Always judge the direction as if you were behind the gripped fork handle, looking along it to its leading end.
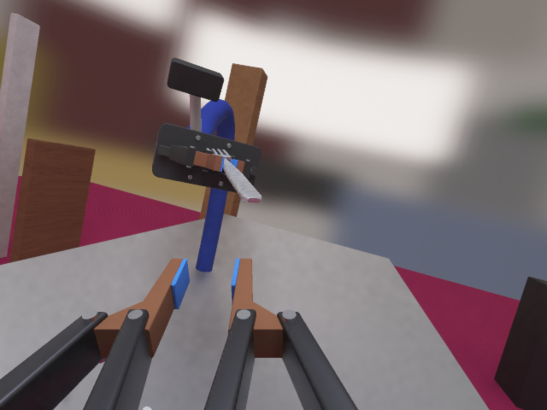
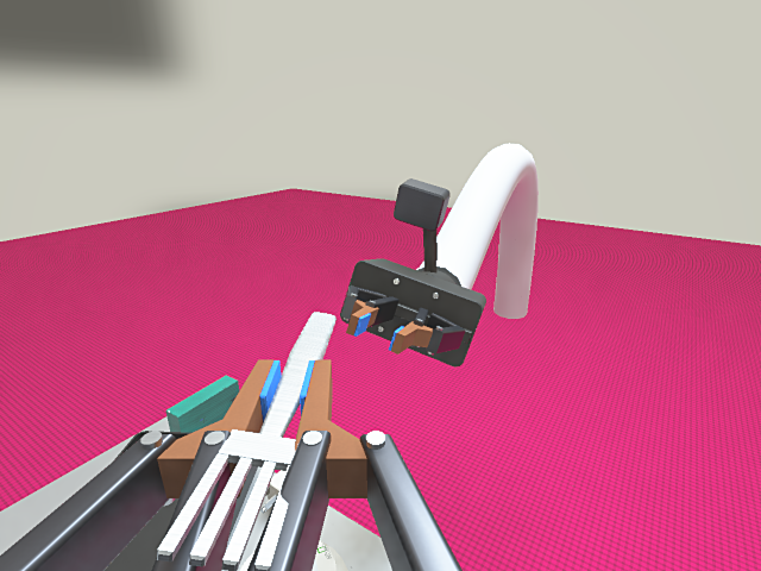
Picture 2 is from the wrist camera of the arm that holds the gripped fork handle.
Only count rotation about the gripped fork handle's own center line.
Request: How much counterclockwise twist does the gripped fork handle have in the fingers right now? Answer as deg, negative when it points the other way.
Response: -10
